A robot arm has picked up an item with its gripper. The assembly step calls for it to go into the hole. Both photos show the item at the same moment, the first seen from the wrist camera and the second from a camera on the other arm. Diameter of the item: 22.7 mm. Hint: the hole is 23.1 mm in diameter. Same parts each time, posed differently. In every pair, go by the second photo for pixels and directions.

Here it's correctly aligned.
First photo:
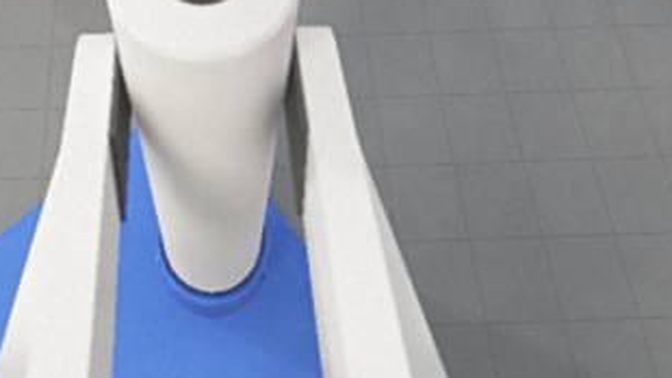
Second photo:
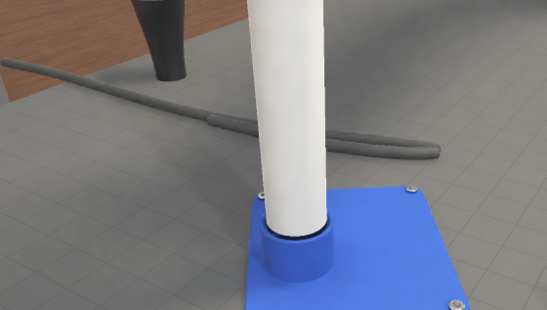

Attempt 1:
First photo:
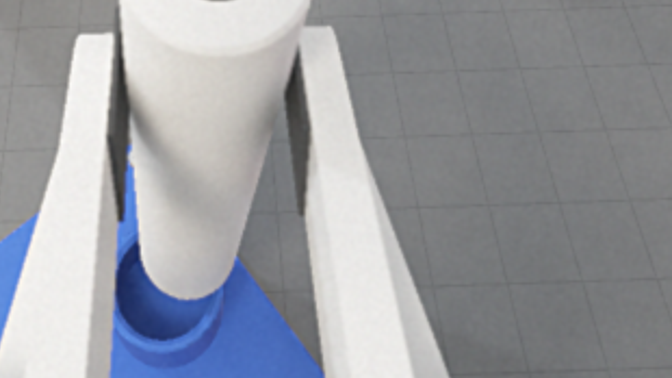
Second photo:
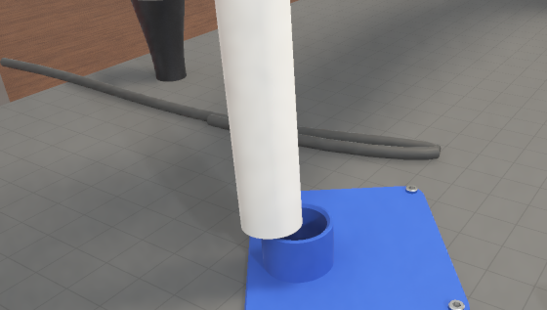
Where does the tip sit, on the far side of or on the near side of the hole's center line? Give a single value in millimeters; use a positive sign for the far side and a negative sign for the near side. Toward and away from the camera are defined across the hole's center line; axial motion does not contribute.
-2
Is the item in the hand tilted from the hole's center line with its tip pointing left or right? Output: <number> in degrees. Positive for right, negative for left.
0

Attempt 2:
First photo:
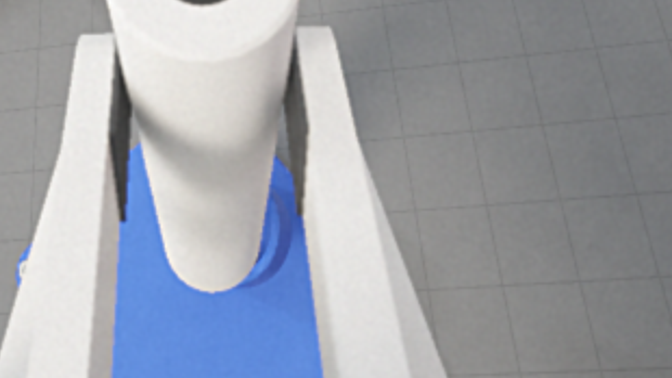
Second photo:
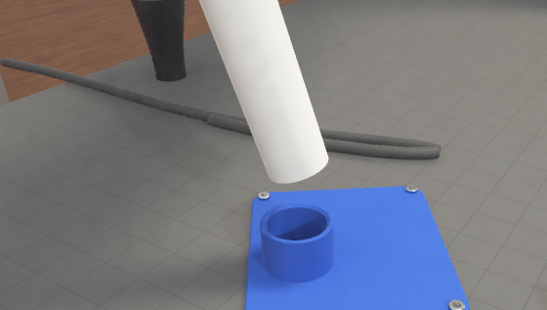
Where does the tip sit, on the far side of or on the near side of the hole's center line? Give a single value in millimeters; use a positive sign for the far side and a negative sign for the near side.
4
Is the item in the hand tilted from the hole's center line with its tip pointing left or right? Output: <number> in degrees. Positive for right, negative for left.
16
